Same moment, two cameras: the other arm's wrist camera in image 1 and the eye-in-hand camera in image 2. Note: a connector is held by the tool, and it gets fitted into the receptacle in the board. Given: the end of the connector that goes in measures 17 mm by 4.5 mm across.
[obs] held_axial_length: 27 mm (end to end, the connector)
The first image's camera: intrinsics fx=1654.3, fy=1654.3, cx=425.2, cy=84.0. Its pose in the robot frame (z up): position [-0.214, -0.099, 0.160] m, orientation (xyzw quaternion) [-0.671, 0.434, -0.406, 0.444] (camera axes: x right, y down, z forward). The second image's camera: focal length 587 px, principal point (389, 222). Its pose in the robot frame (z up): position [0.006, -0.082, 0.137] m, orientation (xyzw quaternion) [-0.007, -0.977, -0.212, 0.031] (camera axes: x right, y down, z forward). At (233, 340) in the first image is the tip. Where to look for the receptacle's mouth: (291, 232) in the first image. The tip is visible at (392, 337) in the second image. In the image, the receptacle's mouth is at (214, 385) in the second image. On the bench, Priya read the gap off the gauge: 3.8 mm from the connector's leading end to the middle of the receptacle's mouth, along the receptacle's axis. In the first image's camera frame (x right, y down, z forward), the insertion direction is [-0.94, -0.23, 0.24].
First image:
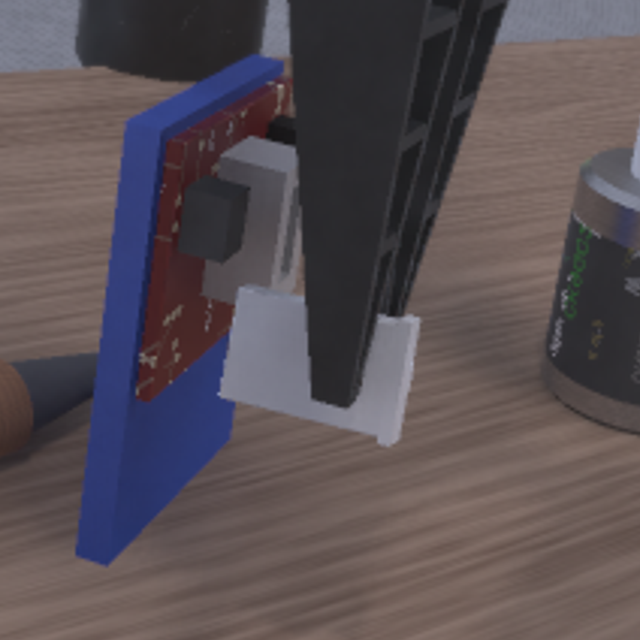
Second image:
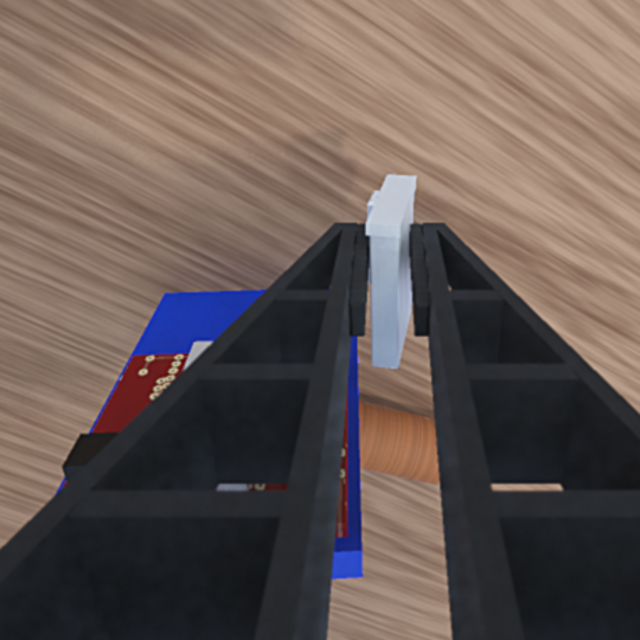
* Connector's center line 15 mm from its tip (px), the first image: (326, 362)
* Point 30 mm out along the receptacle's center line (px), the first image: (460, 279)
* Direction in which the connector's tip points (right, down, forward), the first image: [-0.95, -0.18, 0.26]
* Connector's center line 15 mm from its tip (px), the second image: (393, 265)
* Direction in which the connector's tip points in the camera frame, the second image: [0.00, 0.89, 0.46]
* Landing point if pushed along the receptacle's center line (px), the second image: (392, 354)
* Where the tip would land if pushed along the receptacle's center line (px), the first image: (210, 333)
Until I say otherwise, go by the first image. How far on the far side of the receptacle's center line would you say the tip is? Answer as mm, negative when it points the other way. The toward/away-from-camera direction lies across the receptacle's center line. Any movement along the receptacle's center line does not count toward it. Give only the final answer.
-25.1
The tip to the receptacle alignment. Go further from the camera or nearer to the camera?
Further
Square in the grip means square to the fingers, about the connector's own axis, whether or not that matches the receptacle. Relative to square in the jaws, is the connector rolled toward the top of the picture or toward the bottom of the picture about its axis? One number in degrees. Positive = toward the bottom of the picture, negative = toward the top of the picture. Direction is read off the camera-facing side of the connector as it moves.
-9
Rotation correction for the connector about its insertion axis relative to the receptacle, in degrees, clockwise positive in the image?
-13
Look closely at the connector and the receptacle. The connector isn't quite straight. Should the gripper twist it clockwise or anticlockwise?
anticlockwise
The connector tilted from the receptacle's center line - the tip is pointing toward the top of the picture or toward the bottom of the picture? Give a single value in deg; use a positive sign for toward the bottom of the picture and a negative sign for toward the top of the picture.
3
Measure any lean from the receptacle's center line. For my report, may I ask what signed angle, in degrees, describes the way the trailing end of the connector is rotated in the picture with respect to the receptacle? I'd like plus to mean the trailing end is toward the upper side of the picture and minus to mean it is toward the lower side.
+3°
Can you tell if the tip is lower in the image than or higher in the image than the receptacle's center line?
Lower
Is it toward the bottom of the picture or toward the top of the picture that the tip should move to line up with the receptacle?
Up
